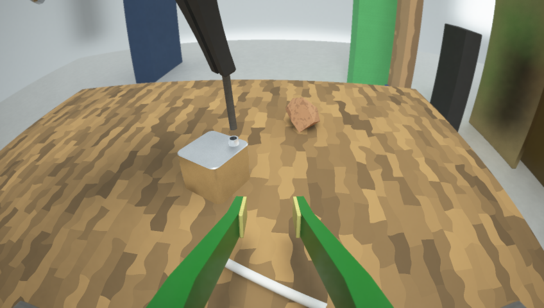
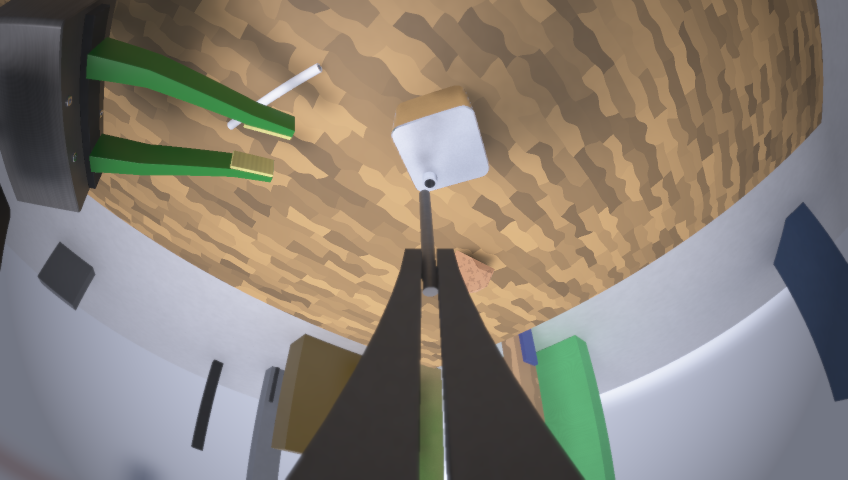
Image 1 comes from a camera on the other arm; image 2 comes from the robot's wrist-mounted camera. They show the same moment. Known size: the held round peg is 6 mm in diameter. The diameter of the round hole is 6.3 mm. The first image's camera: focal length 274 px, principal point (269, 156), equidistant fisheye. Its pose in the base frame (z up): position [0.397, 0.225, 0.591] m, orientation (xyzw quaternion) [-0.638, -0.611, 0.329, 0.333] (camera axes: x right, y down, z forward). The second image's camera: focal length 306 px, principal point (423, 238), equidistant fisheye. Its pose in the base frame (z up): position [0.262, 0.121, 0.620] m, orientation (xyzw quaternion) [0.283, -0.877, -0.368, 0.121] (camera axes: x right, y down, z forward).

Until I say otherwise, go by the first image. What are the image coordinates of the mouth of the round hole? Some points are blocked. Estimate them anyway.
(233, 138)
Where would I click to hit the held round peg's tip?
(233, 128)
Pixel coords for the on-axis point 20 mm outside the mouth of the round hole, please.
(231, 116)
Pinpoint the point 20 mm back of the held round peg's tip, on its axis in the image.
(230, 105)
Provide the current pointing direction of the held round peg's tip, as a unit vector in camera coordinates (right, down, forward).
[0.07, 0.82, 0.57]
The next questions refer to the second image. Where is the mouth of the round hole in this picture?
(429, 183)
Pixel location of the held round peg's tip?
(424, 194)
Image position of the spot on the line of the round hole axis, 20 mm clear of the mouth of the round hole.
(430, 205)
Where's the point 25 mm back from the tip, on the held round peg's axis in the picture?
(426, 223)
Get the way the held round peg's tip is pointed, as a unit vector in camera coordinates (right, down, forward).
[-0.03, -0.68, 0.73]
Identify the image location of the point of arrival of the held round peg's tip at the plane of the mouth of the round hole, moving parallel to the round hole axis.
(424, 182)
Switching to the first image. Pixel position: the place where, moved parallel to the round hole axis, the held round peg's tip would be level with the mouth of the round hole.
(234, 139)
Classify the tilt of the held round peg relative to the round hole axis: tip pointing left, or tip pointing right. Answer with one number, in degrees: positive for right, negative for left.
3.2
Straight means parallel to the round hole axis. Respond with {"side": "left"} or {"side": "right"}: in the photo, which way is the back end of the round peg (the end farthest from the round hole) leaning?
{"side": "left"}
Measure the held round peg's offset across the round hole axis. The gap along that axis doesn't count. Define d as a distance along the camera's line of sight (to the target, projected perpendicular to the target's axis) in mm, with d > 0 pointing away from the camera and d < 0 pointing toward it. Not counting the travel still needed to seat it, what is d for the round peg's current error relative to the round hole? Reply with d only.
-3.0
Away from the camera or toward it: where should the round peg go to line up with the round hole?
Away from it
